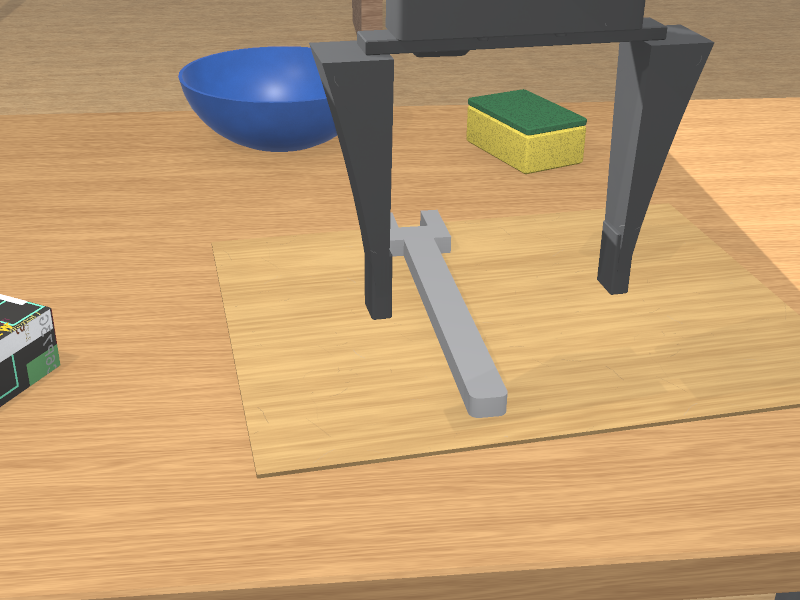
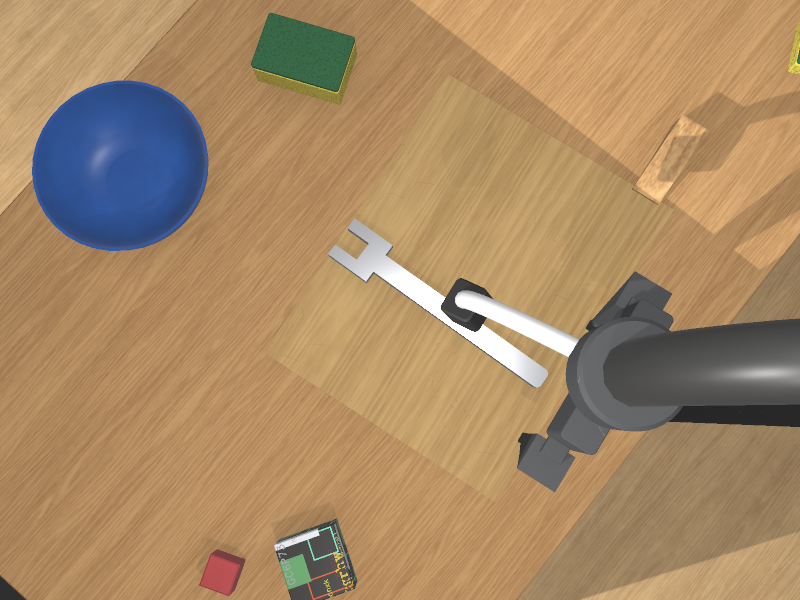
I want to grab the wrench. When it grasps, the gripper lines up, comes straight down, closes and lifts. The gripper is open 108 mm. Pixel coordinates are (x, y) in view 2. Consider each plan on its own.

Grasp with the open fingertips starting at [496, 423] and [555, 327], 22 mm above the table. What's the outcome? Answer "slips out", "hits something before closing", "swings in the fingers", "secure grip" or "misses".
misses

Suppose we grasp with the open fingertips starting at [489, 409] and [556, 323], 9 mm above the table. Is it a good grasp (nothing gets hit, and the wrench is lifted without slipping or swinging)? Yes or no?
No

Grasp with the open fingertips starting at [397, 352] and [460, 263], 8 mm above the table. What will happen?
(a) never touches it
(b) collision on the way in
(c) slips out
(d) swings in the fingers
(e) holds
e

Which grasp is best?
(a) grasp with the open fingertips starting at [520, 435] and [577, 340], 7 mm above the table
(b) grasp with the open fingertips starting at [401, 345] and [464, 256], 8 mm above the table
(b)

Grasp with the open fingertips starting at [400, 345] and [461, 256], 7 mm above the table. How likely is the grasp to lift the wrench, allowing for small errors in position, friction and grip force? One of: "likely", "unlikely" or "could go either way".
likely

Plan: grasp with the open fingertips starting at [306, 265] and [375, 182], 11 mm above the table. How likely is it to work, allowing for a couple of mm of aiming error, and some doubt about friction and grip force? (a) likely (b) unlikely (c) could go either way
b

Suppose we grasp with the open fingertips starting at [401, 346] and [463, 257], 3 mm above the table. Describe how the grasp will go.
It's held firmly, and lifts cleanly.

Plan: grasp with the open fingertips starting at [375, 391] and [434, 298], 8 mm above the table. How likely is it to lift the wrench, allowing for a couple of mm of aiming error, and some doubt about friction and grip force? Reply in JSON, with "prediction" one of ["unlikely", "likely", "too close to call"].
{"prediction": "unlikely"}

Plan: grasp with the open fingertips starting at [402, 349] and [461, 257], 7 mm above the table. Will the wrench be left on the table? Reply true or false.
false

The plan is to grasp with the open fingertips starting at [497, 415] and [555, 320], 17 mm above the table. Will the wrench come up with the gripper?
No.

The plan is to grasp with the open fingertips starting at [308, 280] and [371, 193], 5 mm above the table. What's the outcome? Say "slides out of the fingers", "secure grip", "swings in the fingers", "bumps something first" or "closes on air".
swings in the fingers

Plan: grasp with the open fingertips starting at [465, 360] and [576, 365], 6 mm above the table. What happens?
It swings in the fingers, since they grip too far from its center of mass.
